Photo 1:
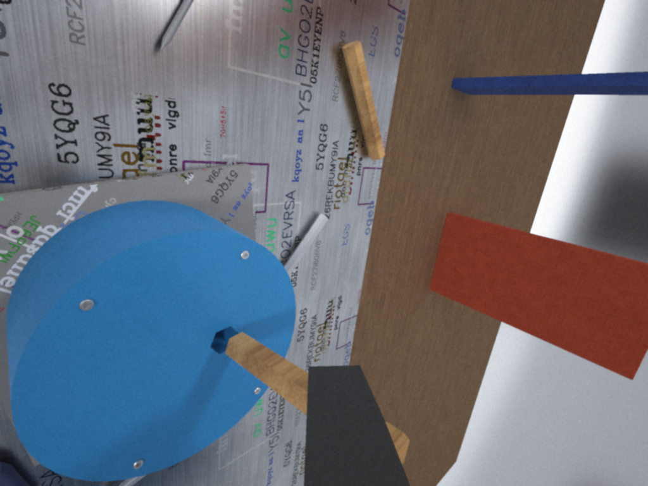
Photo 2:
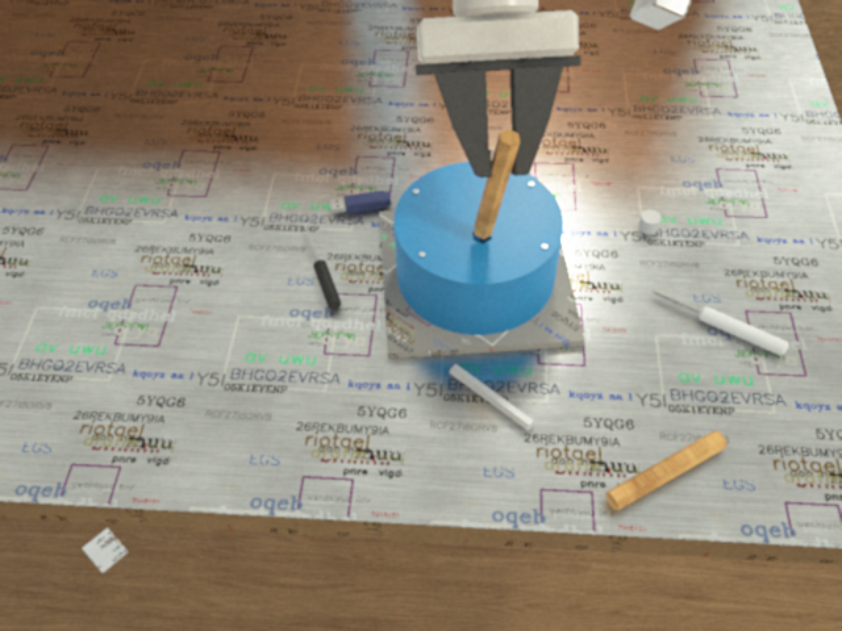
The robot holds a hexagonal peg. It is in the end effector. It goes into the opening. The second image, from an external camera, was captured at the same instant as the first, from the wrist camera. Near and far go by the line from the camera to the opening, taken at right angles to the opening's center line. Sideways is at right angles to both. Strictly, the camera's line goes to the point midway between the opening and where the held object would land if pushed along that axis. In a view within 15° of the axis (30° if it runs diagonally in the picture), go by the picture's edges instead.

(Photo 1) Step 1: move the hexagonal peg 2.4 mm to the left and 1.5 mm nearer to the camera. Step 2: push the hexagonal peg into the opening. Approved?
Not yet. Swing the hexagonal peg's back end 7° to the left and 6° further from the camera, pivoting on its tip. Then make that move, and slide it straight in.
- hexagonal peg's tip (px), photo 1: (237,346)
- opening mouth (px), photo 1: (224,340)
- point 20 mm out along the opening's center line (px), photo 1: (245,362)
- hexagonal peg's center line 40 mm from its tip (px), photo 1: (292,383)
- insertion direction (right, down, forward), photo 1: [-0.67, -0.30, 0.67]
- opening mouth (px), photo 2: (482,235)
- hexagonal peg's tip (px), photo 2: (482,231)
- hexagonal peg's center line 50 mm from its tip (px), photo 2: (497,180)
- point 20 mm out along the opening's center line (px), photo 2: (483,215)
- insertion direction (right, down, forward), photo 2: [0.01, 0.61, 0.79]
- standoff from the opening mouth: 7.6 mm
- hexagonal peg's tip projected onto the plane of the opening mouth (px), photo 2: (482,238)
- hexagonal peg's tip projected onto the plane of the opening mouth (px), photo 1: (230,338)
